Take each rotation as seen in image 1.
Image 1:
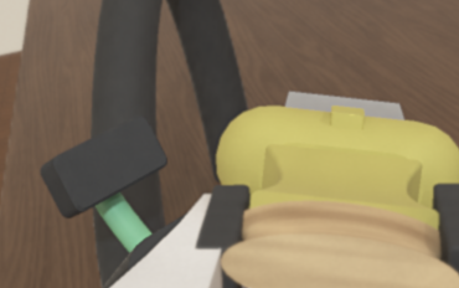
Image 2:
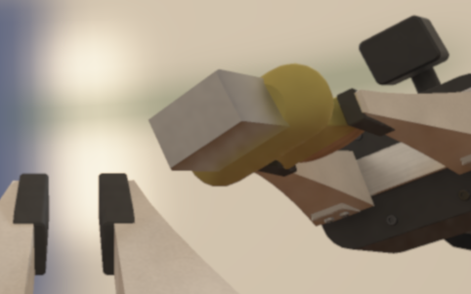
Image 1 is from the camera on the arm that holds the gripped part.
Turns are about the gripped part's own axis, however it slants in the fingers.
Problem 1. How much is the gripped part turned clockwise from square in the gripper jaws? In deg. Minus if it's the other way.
7

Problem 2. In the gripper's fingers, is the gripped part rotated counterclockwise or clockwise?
Clockwise
